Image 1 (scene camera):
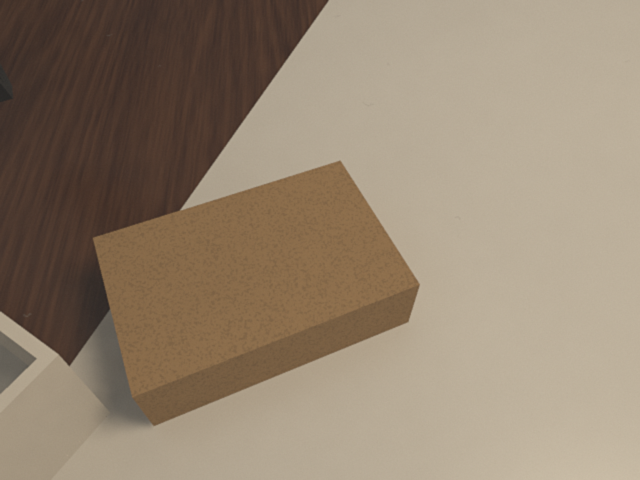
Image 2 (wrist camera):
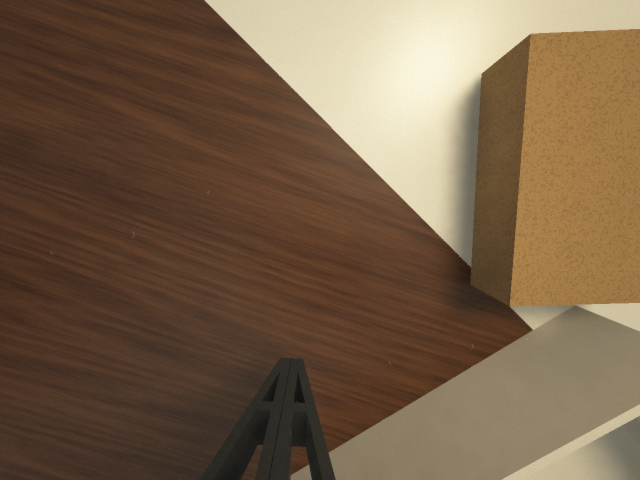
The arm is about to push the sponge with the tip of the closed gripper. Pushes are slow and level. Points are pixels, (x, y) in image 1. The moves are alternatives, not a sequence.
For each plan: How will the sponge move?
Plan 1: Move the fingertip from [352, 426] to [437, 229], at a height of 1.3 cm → It slides, and turns counterclockwise by about 20° (seen from above).
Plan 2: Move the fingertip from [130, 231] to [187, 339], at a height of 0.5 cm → It slides, and turns counterclockwise by about 35° (seen from above).
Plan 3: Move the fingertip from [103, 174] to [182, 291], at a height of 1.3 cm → It slides, and turns counterclockwise by about 20° (seen from above).
